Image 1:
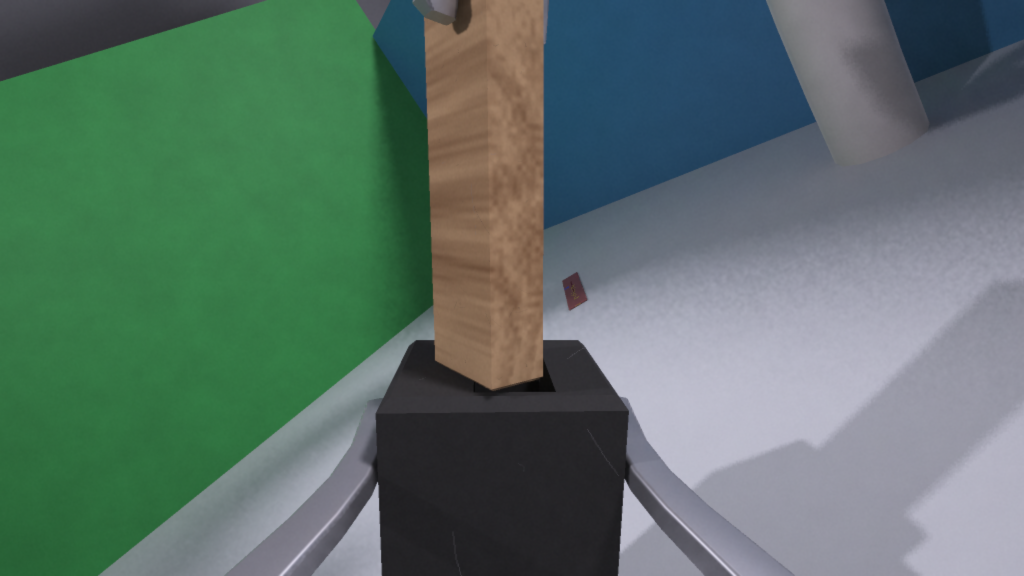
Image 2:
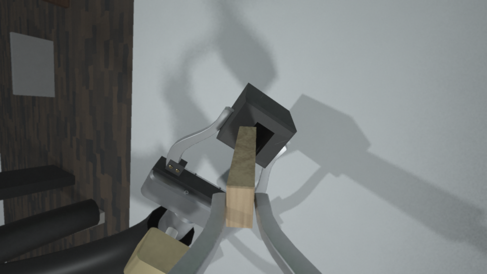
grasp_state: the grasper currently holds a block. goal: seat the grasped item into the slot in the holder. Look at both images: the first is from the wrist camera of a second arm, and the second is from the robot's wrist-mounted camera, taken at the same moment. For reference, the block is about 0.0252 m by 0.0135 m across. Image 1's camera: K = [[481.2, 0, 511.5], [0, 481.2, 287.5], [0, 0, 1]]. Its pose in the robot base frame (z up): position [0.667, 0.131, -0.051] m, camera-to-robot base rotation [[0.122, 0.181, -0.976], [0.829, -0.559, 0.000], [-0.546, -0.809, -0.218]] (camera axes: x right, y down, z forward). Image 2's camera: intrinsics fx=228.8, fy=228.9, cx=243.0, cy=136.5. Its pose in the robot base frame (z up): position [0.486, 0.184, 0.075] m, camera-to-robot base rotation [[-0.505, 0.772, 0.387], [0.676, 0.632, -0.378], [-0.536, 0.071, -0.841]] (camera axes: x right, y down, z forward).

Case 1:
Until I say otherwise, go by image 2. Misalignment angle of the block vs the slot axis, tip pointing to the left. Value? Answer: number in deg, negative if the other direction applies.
0
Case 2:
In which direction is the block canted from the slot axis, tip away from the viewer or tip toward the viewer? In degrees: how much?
Away, 3°
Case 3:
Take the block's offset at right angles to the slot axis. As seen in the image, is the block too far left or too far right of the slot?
Too far left
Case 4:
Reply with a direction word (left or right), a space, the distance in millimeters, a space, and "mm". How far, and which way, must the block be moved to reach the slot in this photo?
right 7.0 mm
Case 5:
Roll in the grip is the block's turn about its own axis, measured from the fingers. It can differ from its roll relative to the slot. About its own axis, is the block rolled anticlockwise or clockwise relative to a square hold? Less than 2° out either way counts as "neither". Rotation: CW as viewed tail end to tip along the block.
neither
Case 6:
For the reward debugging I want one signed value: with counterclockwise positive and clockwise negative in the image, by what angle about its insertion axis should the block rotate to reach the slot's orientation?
-32°
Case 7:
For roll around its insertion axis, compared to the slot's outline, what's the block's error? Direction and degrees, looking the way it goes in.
Counterclockwise 32°
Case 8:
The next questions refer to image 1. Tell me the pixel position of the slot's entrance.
(510, 368)
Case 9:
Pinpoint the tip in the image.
(486, 370)
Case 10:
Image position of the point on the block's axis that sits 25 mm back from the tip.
(484, 264)
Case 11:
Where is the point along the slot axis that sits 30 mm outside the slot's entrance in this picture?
(512, 244)
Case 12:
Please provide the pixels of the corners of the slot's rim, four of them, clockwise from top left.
(475, 349), (539, 349), (556, 391), (473, 392)
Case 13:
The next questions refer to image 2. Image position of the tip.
(247, 140)
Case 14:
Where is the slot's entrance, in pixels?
(255, 140)
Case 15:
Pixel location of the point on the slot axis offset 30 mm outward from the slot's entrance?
(255, 158)
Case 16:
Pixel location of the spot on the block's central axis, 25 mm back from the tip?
(245, 153)
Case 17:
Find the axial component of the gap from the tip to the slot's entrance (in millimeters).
0.7 mm
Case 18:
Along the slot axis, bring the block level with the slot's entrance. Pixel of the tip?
(247, 140)
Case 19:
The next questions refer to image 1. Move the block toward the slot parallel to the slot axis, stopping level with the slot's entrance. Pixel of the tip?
(486, 373)
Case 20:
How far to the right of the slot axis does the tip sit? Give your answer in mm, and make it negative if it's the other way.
-5.9
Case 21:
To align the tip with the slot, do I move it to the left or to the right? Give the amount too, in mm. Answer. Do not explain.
Right, 5.9 mm
